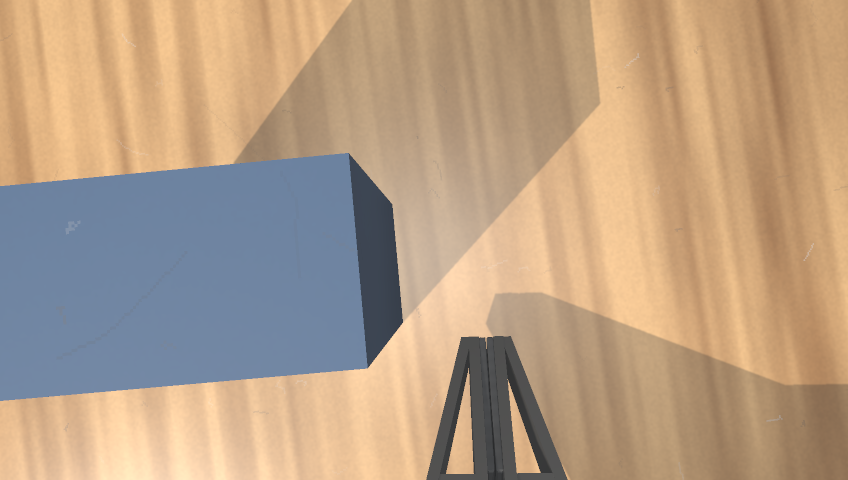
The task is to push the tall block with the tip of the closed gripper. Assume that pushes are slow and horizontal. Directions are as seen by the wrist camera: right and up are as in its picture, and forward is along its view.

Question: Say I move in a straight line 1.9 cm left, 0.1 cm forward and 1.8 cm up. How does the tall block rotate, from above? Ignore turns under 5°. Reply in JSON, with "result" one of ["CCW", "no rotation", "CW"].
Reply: {"result": "CCW"}

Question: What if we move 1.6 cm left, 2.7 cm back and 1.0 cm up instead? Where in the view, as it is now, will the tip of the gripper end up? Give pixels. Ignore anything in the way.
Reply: (387, 304)
